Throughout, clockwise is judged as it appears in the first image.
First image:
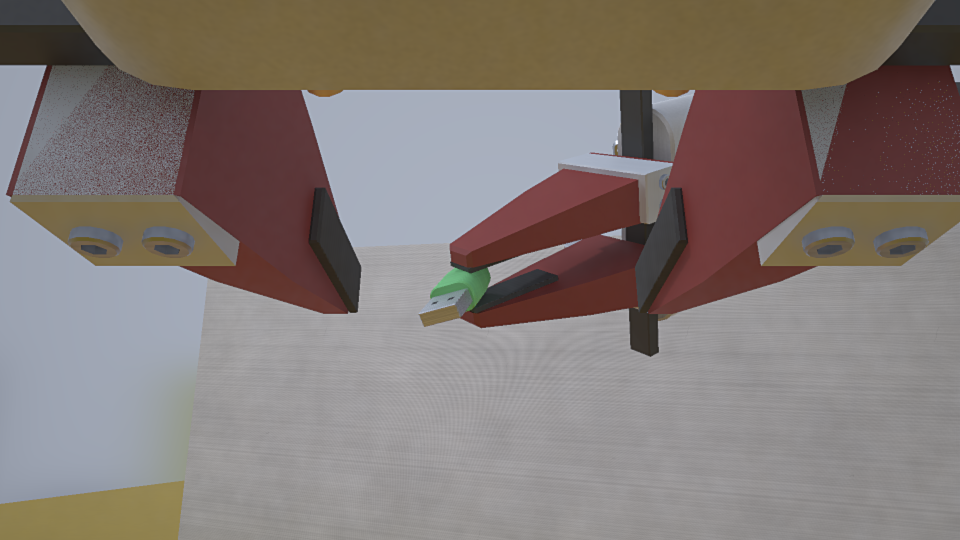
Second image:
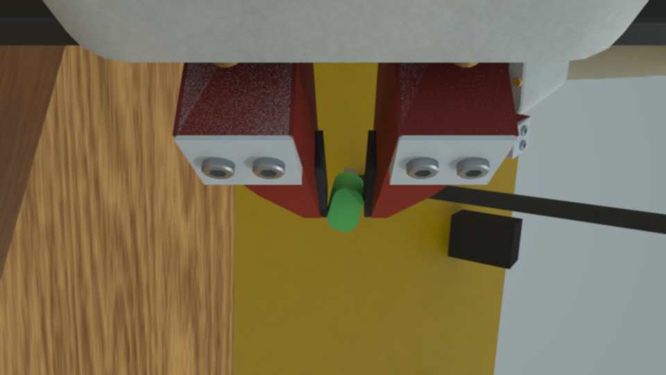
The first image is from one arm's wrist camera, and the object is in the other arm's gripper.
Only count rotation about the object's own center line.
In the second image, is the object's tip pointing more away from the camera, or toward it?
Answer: away
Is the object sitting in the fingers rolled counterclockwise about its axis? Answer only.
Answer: yes
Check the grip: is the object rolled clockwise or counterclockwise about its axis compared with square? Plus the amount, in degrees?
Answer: counterclockwise, 15°
